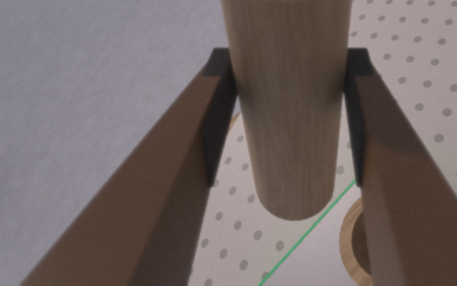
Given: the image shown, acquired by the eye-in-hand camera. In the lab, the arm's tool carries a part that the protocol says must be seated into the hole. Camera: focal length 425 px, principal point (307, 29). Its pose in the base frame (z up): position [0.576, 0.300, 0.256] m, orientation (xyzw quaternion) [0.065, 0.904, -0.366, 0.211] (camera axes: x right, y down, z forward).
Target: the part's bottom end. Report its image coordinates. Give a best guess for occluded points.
(295, 182)
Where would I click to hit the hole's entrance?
(386, 237)
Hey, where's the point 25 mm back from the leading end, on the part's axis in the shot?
(293, 150)
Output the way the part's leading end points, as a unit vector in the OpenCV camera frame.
[0.00, 0.72, 0.70]
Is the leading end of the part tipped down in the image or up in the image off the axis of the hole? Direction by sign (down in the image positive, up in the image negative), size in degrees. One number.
+1
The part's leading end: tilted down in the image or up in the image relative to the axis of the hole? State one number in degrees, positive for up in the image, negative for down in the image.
-1
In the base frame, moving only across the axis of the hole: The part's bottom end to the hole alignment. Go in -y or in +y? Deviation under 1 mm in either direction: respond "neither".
+y
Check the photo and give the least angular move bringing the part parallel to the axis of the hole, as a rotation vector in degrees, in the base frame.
[-2, 25, 0]
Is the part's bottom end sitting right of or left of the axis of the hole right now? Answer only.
left
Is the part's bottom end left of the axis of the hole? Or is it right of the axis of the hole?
left
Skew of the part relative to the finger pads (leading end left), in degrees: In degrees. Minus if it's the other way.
0
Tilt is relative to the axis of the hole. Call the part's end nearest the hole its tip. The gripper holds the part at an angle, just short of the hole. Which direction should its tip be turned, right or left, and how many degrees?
Right, 25 degrees
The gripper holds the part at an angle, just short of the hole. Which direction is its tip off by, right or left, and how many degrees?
Left, 25 degrees
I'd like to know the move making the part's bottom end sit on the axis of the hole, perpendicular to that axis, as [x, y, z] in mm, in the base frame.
[-22.1, 8.9, 0.0]
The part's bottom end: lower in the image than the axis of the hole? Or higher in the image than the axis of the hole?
higher
